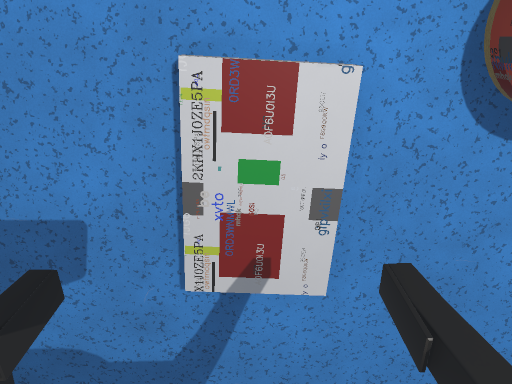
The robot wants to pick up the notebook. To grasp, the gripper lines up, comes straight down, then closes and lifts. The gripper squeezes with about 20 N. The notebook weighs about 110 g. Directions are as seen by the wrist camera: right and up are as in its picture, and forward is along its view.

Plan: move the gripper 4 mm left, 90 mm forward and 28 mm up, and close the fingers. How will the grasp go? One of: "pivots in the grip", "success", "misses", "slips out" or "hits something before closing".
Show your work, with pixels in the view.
Open fingertips: (142, 192) and (318, 190)
Their height above the table: 7 mm
Way in: a finger hits the notebook at (321, 184).
Answer: hits something before closing

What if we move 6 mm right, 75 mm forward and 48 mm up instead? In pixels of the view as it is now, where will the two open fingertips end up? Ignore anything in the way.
(151, 154) and (341, 151)

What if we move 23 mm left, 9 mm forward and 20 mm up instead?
(7, 218) and (303, 213)
